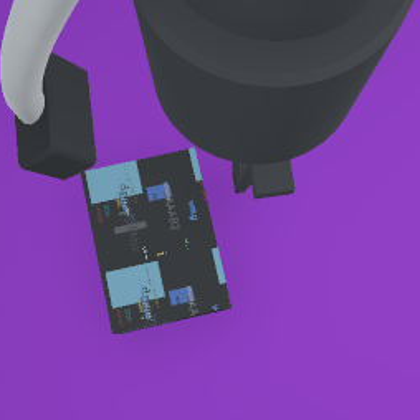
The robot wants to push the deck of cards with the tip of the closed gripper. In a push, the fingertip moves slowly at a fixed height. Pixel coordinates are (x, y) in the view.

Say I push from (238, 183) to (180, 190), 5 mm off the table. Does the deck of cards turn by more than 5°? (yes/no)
yes
